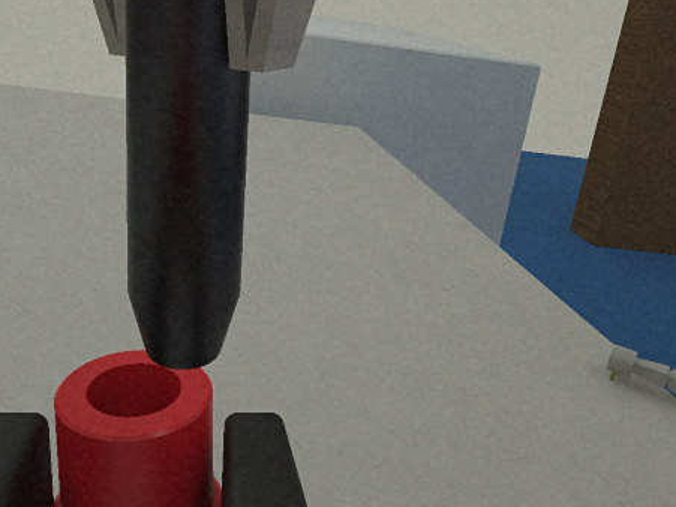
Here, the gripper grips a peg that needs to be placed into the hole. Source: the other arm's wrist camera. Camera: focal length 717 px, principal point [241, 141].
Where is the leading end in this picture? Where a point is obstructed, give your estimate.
[183, 346]
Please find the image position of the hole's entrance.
[134, 388]
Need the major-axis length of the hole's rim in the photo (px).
96 px
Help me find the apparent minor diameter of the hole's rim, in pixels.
53 px
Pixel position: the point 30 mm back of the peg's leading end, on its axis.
[188, 61]
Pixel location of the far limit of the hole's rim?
[135, 363]
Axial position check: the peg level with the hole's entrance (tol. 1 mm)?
No
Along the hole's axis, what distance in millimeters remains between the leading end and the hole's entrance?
12.0 mm
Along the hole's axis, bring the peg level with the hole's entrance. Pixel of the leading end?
[185, 447]
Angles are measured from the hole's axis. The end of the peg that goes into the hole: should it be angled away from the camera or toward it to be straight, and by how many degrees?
Toward the camera, 5°
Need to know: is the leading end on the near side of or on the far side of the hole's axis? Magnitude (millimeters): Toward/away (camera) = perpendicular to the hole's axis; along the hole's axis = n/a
Near side, 11.9 mm
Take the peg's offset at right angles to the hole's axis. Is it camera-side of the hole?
Yes.
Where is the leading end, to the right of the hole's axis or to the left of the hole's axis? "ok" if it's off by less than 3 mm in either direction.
Right
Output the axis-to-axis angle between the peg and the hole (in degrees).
5°
